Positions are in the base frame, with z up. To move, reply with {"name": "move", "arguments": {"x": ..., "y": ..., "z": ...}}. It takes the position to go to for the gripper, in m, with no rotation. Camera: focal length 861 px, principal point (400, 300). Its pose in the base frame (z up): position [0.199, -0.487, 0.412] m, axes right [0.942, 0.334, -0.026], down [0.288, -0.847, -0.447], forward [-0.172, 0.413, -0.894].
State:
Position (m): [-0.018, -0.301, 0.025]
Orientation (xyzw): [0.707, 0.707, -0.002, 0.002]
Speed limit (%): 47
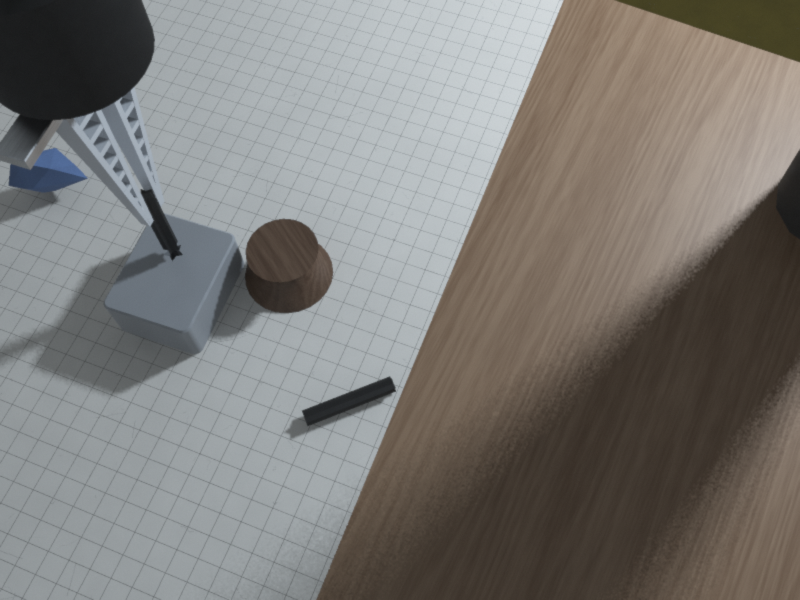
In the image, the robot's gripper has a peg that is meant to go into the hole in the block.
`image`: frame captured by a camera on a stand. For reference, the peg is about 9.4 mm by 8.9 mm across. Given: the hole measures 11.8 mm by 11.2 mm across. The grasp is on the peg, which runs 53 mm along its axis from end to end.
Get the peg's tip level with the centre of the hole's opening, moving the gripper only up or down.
{"name": "move", "arguments": {"x": -0.018, "y": -0.301, "z": 0.019}}
